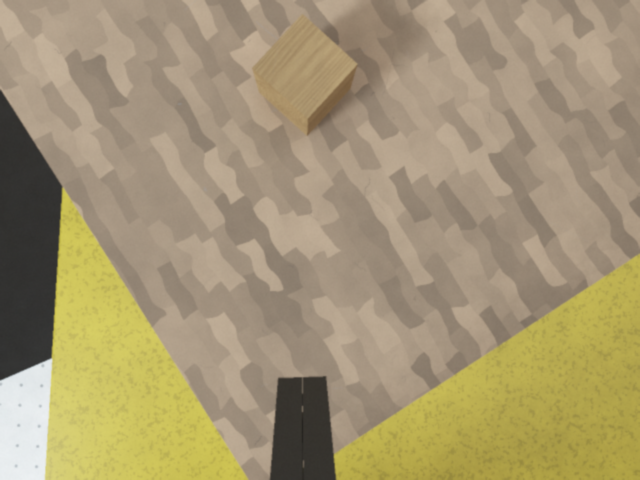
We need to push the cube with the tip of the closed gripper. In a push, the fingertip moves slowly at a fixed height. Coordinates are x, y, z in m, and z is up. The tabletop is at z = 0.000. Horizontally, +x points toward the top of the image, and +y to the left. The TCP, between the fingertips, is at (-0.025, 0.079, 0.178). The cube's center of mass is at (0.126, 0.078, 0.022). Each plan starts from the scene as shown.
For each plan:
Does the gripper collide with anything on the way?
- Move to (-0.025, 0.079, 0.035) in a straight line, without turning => No.
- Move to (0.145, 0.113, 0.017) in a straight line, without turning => Yes.
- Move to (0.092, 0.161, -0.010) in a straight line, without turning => Yes.
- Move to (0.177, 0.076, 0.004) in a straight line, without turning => Yes.
